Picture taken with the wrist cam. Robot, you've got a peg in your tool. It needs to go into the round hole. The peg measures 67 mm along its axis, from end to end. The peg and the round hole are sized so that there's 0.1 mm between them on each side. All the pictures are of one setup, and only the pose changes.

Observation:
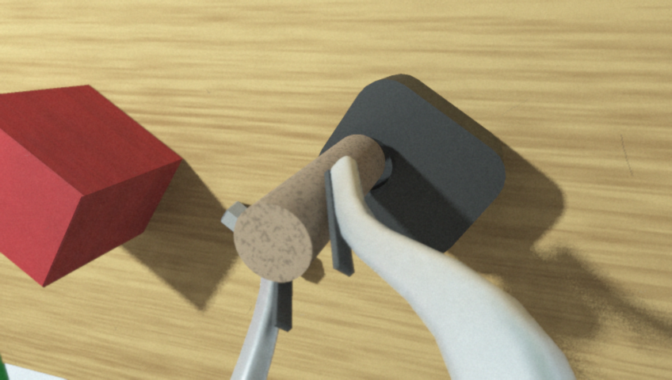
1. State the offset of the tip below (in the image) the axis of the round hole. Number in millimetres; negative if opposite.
-4.1

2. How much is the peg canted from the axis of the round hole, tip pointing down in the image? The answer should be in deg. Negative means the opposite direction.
-2

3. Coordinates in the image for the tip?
(358, 160)

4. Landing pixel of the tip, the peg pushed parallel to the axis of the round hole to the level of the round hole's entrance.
(364, 155)

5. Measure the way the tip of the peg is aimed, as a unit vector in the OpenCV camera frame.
[0.32, -0.32, 0.89]

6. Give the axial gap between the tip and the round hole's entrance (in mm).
8.0

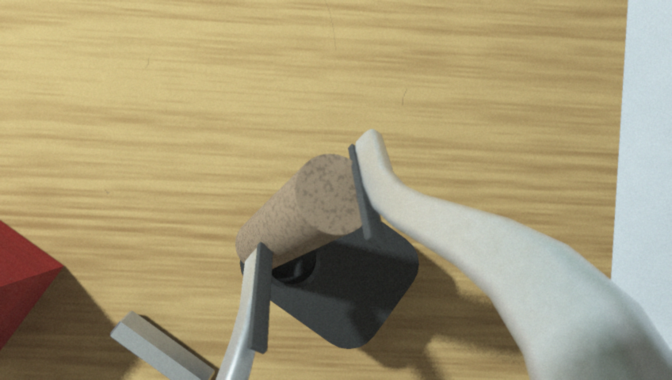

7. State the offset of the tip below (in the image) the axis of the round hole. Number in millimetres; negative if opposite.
-7.5

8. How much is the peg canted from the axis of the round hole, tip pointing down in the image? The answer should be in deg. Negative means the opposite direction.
17

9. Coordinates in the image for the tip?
(262, 244)

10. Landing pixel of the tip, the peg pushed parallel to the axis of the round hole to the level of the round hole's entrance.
(265, 240)

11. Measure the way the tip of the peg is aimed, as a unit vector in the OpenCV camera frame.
[-0.39, 0.27, 0.88]

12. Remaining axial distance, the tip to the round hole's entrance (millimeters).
Unclear from nearly end-on: about 1 to 20 mm. A look from the side would help.

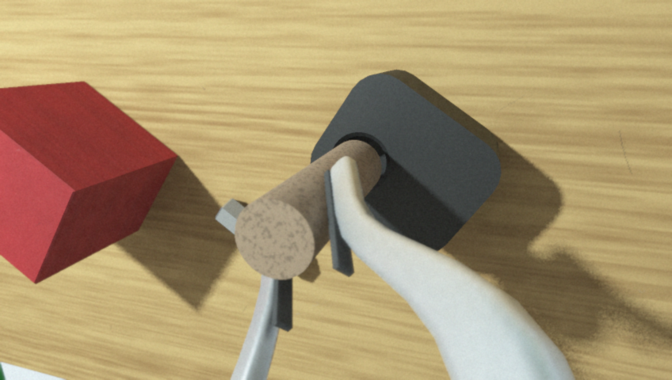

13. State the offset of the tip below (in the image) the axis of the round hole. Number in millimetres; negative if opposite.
0.0

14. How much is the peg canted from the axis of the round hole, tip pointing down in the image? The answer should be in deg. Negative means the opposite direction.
0

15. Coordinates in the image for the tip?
(355, 166)

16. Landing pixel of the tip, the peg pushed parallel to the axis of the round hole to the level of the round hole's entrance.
(359, 162)

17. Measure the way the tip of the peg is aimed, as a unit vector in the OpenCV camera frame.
[0.29, -0.28, 0.91]

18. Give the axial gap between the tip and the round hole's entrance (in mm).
5.8

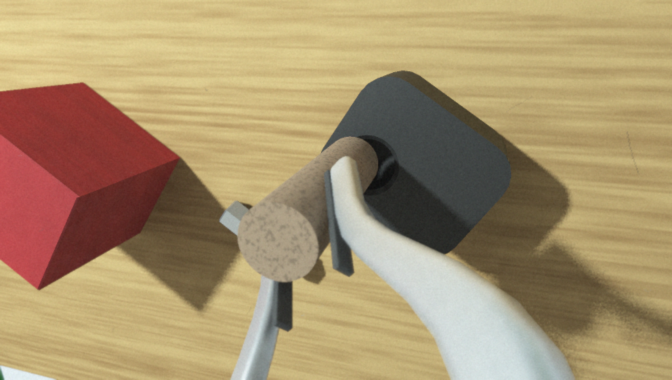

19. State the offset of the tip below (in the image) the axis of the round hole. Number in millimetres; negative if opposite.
-2.0

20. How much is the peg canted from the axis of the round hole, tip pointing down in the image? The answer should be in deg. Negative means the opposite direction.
-1

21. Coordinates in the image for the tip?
(351, 163)

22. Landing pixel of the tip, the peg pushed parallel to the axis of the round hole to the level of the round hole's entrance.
(355, 159)

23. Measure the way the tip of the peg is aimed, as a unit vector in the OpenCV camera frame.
[0.26, -0.31, 0.91]

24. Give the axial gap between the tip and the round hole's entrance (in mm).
5.0

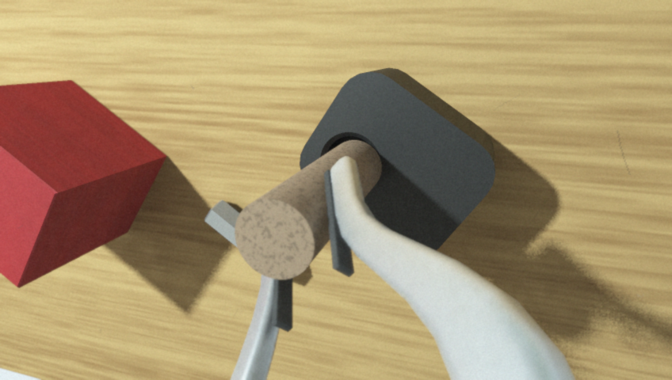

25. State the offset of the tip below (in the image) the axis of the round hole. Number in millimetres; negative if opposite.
0.9

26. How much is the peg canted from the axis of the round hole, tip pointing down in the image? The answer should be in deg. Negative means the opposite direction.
0

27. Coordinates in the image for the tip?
(355, 166)

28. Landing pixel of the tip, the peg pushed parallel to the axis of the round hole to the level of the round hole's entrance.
(355, 166)

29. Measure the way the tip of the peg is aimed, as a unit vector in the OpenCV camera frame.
[0.29, -0.28, 0.91]

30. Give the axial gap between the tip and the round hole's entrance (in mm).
0.2

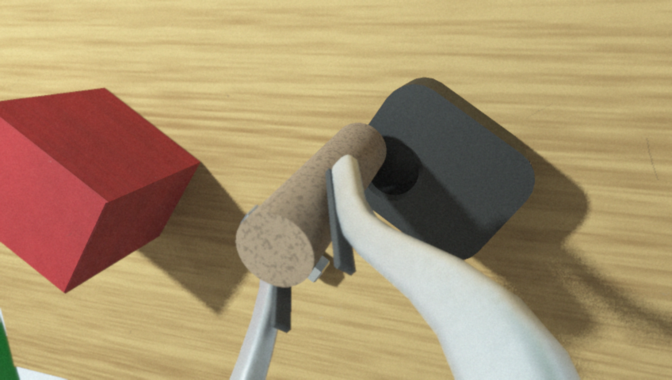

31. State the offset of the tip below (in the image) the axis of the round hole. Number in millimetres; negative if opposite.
-9.9

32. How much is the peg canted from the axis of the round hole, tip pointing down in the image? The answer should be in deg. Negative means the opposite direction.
-7

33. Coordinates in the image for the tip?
(359, 149)

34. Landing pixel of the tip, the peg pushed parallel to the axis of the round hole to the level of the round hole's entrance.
(366, 143)

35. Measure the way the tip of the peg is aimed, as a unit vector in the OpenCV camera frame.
[0.31, -0.40, 0.86]

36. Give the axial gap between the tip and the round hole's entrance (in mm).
9.8
